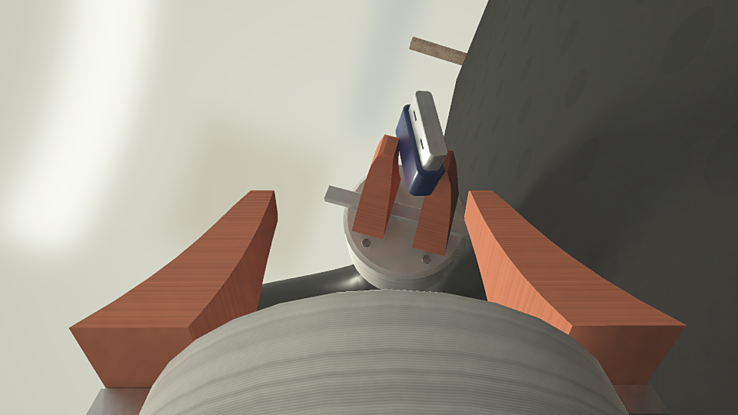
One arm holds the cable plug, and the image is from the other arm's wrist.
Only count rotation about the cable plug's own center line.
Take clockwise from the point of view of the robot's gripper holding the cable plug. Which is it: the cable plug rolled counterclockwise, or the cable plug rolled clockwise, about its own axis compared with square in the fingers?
Clockwise

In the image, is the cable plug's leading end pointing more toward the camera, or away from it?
Toward
